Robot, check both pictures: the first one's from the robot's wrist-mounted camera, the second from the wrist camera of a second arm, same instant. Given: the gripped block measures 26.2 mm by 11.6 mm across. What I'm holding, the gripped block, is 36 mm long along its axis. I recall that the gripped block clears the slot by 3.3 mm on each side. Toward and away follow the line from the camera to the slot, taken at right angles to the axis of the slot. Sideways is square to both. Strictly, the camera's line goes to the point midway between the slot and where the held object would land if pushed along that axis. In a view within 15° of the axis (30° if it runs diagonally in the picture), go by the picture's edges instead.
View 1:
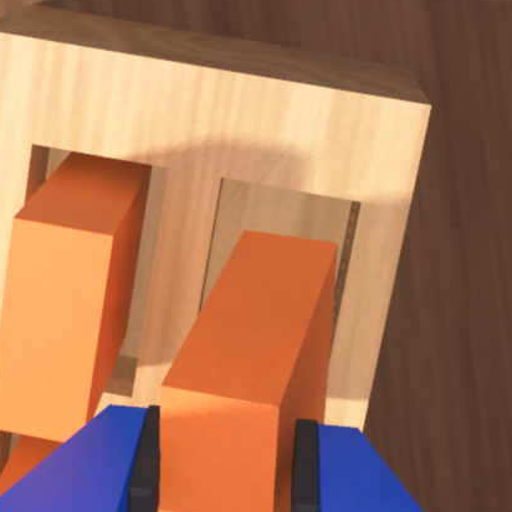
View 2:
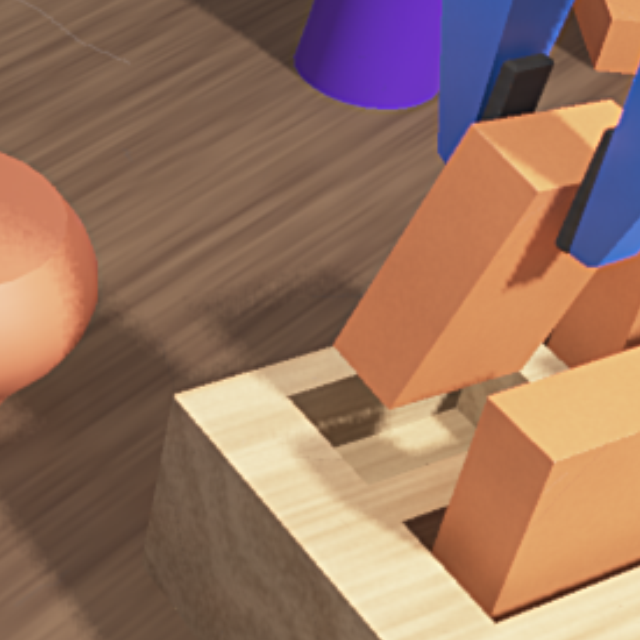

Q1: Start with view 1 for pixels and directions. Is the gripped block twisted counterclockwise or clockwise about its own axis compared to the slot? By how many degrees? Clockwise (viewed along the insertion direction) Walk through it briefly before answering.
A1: Across its leading end, its midline runs from [240, 321] to [331, 336]
Matched to the slot, that would run from [240, 317] to [330, 340]
So it's rolled about 6° counterclockwise
Answer: counterclockwise, 6°
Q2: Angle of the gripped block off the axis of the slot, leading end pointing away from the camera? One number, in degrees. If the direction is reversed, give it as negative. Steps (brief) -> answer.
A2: Leading end at [285, 328]
30 mm back along its center line: [228, 473]
If it were straight, that would be at [281, 436]
The difference has a component of 44.9 px away from the camera
At about 8.95 px/mm, that's 44.9 / 8.95 = 5.0 mm
Its tail end leans asin(5.0 / 30) = 10° that way, so its leading end points toward the camera
Answer: -10
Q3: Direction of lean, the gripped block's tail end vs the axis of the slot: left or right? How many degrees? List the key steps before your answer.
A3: Leading end at [285, 328]
30 mm back along its center line: [228, 473]
If it were straight, that would be at [281, 436]
The difference has a component of 51.0 px left
At about 9.83 px/mm, that's 51.0 / 9.83 = 5.2 mm
Its tail end leans asin(5.2 / 30) = 10° that way, so its leading end points right
Answer: left, 10°
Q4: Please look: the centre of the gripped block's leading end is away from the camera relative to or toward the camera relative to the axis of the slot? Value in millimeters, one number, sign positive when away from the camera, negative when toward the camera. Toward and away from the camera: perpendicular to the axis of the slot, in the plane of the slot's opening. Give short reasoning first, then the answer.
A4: View 1: leading end at [285, 328], slot at [269, 307]
View 2: leading end at [429, 358], slot at [427, 406]
Let g be the gap along the axis, d the offset away from view 1's camera, and s the offset to the right in view 1
s ≈ 2.2 mm
In view 1 it looks 2.4 mm out along the axis: 0.35 g + 0.94 d - 0.02 s = 2.4
In view 2 it looks 6.0 mm out along the axis: 0.78 g + 0.52 d + 0.35 s = 6.0
Solving: g = 6.6 mm, d = 0.1 mm
Answer: 0.1
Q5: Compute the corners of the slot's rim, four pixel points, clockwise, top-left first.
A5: [221, 177], [361, 202], [314, 433], [181, 407]
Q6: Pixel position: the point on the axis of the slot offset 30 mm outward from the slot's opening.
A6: [261, 405]
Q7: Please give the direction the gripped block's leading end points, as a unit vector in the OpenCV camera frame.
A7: [0.29, -0.37, 0.88]
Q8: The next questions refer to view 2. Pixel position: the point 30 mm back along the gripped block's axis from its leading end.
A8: [551, 180]
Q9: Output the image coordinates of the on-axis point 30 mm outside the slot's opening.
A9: [489, 219]
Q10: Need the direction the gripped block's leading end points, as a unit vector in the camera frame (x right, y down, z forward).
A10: [-0.31, 0.64, 0.71]
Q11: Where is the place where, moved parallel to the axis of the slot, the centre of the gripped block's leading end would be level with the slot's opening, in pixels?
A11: [416, 396]
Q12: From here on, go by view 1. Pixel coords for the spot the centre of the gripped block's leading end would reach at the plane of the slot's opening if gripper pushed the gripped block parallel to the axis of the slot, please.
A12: [285, 310]
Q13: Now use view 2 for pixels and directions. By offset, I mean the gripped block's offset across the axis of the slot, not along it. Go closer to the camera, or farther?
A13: Closer.
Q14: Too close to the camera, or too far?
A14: Too far.
